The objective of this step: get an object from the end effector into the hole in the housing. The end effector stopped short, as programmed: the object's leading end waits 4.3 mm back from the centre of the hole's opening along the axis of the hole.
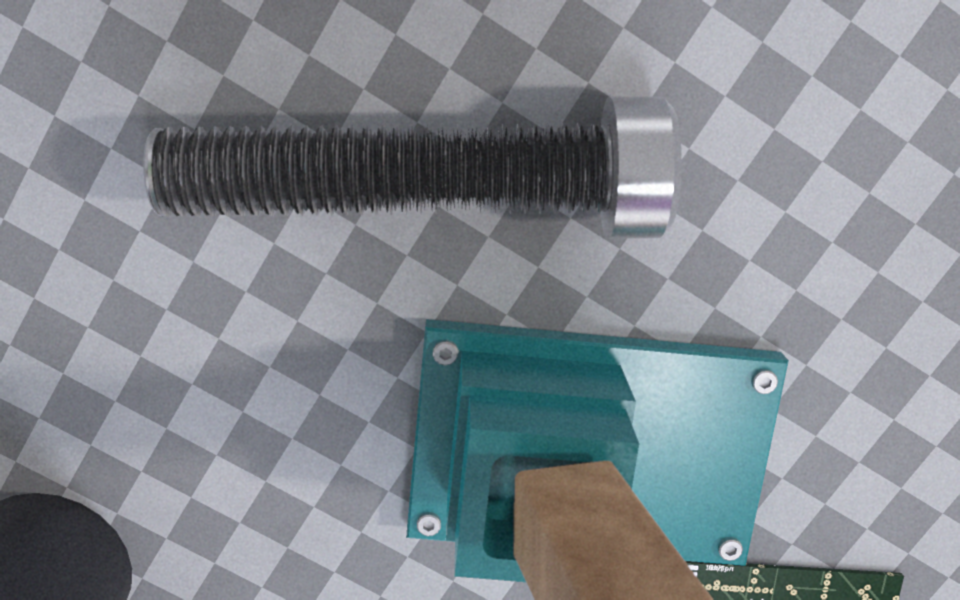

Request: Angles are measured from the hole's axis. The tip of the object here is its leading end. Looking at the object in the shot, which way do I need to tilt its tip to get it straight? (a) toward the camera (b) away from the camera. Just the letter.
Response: b

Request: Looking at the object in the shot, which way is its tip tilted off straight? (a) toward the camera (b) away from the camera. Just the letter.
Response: a

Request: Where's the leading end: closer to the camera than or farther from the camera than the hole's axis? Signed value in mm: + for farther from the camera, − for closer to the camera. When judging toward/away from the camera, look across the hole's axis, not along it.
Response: -2.6

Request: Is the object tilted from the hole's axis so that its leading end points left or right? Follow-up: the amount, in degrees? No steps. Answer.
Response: Left, 12°

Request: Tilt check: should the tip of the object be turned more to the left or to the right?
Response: right

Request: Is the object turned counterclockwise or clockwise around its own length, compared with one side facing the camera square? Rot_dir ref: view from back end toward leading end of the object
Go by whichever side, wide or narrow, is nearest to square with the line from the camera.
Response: Clockwise

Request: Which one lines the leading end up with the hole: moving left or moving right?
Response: Left

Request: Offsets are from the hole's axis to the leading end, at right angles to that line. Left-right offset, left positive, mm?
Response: -3.6 mm

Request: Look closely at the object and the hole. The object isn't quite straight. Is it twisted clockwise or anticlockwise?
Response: anticlockwise

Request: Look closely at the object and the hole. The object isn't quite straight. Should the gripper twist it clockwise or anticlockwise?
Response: clockwise

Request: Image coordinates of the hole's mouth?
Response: [544, 511]

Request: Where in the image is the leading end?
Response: [562, 508]

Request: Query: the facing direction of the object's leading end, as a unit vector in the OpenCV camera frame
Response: [-0.23, -0.33, 0.92]

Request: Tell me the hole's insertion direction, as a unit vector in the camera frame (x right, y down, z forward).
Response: [-0.02, -0.30, 0.95]

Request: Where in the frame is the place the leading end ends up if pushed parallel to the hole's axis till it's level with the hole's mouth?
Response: [560, 498]
